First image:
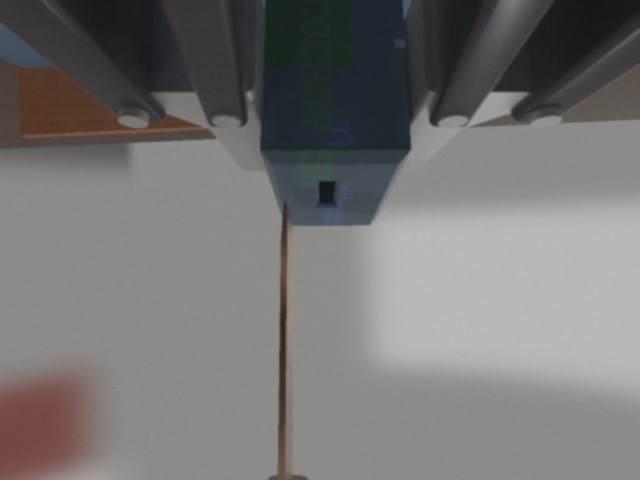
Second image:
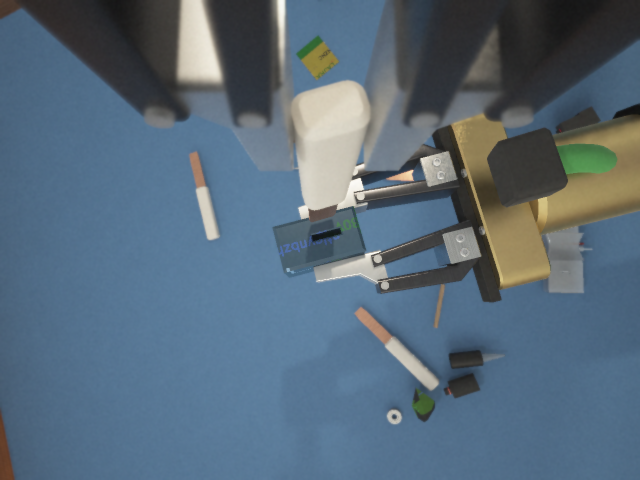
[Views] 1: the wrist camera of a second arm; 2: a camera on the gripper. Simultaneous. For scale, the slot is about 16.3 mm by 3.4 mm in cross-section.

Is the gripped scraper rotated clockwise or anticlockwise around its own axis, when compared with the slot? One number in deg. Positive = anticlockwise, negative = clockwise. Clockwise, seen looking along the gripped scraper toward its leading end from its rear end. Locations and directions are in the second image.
1
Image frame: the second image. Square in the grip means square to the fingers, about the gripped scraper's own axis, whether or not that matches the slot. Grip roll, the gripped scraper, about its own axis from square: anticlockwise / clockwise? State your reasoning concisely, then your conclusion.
Across its leading end, its midline runs from [311, 221] to [332, 215]
Square in the fingers, that would run from [311, 218] to [333, 218]
So it's rolled about 16° anticlockwise
=> anticlockwise
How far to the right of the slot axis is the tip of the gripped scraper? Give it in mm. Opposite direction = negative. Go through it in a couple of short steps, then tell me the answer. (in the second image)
Leading end at [322, 218], slot at [326, 234]
Gap along the axis ≈ 3.1 mm
Pushed straight in, it lands at [321, 219]
Its miss has a component of 4.8 px to the left
Scale that way ≈ 1.82 px/mm
Offset = 4.8 / 1.82 = 2.6 mm
=> -2.6
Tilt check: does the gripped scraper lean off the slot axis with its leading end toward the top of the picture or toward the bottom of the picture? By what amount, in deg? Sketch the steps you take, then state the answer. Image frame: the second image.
Leading end at [322, 218]
50 mm back along its center line: [323, 196]
If it were straight, that would be at [325, 195]
The difference has a component of 1.0 px toward the bottom of the picture
At about 2.32 px/mm, that's 1.0 / 2.32 = 0.4 mm
Its rear end leans asin(0.4 / 50) = 0° that way
=> 0 degrees
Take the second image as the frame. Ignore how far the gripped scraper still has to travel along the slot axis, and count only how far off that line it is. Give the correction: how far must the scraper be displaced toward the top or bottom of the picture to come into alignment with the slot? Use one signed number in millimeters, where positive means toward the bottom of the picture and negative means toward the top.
+8.0 mm
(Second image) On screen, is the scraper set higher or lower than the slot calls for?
higher
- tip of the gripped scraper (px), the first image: [288, 209]
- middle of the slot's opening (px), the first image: [326, 195]
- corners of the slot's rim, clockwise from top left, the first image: [318, 182], [336, 182], [333, 206], [319, 206]
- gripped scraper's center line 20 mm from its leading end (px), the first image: [287, 302]
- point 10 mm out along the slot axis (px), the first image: [327, 240]
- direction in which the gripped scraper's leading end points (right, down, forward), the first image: [0.00, -0.98, 0.22]
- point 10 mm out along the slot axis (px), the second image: [327, 231]
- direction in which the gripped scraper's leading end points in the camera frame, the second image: [0.01, 0.14, 0.99]
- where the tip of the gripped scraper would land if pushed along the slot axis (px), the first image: [288, 196]
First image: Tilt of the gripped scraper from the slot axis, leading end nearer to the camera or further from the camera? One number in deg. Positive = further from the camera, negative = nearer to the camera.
-1
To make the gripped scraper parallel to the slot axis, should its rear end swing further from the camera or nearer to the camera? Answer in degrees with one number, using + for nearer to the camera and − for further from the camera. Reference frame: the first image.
1
